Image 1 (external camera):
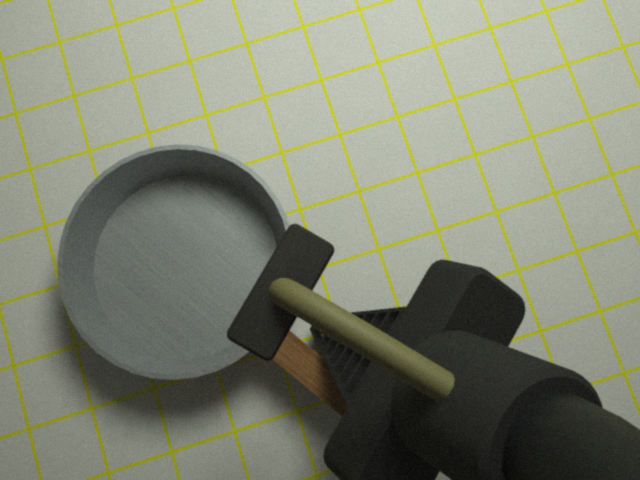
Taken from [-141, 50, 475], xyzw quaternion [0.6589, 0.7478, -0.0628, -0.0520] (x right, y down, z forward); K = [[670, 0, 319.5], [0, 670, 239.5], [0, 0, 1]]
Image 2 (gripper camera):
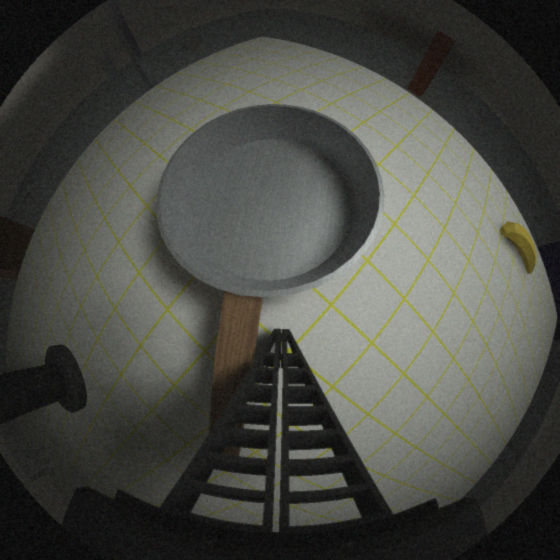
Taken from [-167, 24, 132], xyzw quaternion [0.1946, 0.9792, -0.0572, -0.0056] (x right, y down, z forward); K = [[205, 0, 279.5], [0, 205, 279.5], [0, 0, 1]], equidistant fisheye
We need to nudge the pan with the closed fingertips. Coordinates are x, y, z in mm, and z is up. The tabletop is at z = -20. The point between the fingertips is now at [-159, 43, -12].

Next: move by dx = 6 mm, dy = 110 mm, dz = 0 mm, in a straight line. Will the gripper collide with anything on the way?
No

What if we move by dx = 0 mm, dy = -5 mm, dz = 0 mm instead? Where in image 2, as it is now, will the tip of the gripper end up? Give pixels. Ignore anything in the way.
[278, 325]

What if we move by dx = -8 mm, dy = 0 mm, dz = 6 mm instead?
[292, 328]

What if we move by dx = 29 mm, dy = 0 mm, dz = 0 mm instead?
[244, 346]

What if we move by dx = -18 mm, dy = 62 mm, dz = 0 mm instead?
[334, 394]
